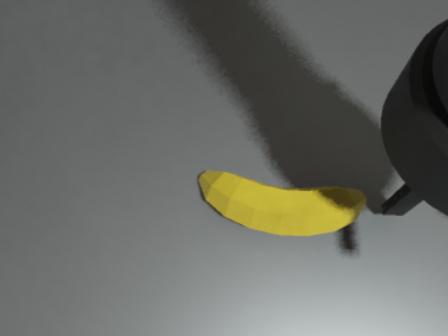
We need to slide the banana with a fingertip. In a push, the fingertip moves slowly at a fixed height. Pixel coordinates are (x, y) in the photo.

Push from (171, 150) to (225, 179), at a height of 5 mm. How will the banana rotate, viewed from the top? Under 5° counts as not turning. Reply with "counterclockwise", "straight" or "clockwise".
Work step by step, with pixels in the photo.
In the photo, it goes mostly right.
The center of mass is at (280, 204). Projected to the push's height, it's at (279, 208).
The push's line passes through the center of mass.
Pushing right, through the center of mass, slides it with almost no turn.
Answer: straight
